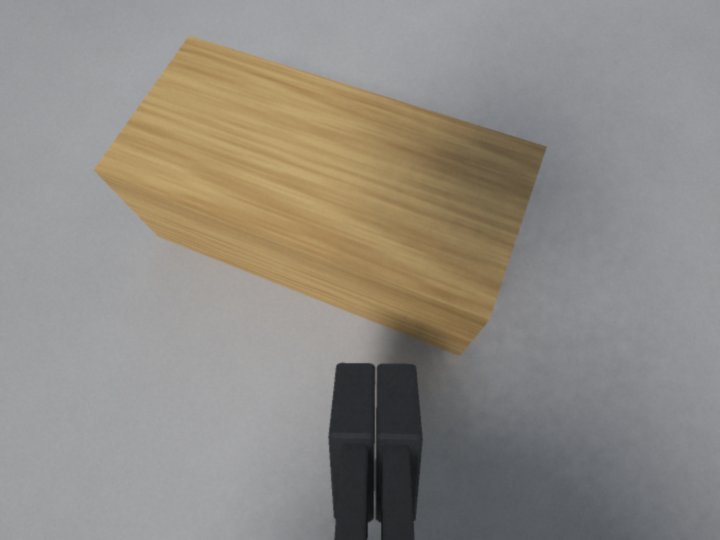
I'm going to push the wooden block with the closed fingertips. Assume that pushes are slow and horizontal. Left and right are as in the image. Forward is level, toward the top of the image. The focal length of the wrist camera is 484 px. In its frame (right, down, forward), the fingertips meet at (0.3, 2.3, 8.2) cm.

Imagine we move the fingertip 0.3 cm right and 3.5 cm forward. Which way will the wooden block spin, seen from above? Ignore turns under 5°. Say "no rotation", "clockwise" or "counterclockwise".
counterclockwise

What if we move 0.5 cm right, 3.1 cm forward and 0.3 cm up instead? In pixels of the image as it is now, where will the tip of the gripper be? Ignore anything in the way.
(403, 233)
